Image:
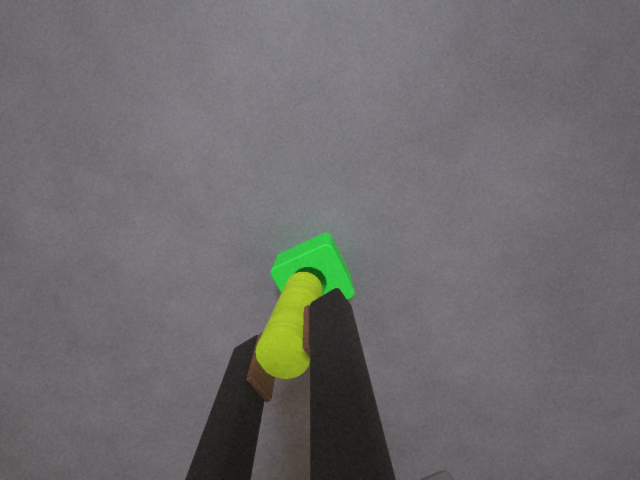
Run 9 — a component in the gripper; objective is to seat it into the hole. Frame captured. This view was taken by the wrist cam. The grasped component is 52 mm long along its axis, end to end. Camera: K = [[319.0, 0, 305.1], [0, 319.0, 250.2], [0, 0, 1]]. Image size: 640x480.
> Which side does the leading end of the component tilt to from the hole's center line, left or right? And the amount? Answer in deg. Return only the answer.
Right, 4 degrees
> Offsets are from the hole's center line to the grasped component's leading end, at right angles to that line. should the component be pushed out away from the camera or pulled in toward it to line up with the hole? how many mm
pushed out away from the camera, 2.5 mm
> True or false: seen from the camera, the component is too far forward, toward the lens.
True
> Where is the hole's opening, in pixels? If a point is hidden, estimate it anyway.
(308, 284)
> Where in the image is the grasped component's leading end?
(303, 289)
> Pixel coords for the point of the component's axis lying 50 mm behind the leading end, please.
(283, 351)
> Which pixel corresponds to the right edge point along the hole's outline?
(326, 286)
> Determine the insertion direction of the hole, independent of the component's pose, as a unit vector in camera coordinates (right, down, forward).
[0.05, -0.31, 0.95]
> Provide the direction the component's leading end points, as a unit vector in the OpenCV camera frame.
[0.12, -0.29, 0.95]
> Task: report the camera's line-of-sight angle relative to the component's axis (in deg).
25 degrees
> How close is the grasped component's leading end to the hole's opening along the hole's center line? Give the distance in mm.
11.7 mm
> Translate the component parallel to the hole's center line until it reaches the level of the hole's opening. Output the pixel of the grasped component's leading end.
(305, 279)
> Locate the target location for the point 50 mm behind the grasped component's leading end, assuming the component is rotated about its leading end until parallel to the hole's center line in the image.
(294, 354)
